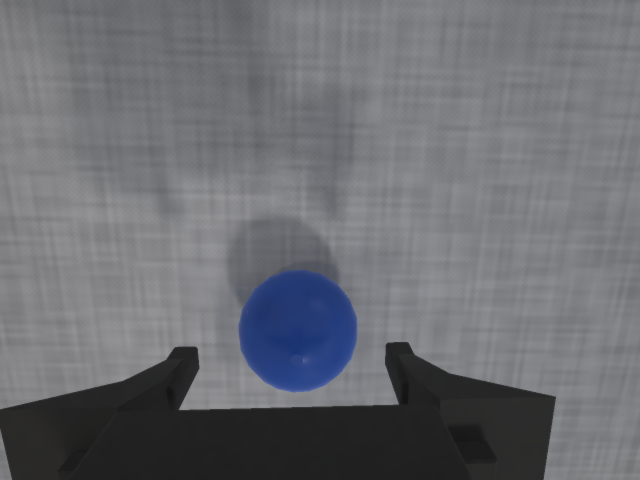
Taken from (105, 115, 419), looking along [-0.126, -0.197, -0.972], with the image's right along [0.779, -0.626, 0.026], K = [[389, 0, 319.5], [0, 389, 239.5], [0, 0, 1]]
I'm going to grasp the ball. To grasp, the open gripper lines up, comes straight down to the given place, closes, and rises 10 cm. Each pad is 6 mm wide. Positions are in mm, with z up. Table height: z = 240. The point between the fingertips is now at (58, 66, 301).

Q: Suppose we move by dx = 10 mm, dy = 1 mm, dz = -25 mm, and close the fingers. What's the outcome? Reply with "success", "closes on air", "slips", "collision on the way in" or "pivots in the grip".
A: slips

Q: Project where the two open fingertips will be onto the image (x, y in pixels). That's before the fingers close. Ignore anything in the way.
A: (233, 307) and (391, 304)

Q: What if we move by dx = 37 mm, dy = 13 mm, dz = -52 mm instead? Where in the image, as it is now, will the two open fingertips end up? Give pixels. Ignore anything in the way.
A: (273, 227) and (412, 225)

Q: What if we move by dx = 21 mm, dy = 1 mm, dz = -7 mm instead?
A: (246, 309) and (427, 306)

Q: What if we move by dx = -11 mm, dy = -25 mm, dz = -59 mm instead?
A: (249, 342) and (374, 339)

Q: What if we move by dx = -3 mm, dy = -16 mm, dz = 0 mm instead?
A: (224, 394) and (405, 390)
